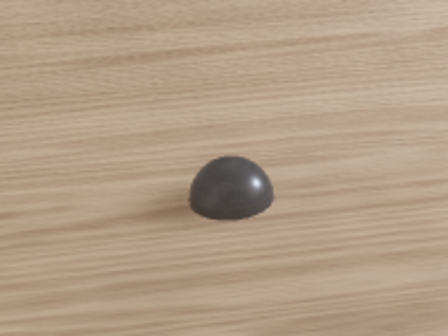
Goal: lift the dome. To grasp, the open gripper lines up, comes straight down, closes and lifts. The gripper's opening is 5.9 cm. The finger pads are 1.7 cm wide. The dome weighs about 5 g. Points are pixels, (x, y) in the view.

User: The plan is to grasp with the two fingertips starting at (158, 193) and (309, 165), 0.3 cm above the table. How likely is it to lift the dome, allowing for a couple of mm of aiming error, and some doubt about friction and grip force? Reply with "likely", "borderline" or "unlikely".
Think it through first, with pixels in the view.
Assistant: Way in: clear.
The fingers overlap it by 1.3 cm from their tips.
Width at the pads: 3.0 cm
Once gripped, the pads press on it about 15° from head-on.
Weight: about 5 g
Center of mass: (230, 184), 0.7 cm horizontally from the middle of where it's gripped
The pads can hold that.
Answer: likely
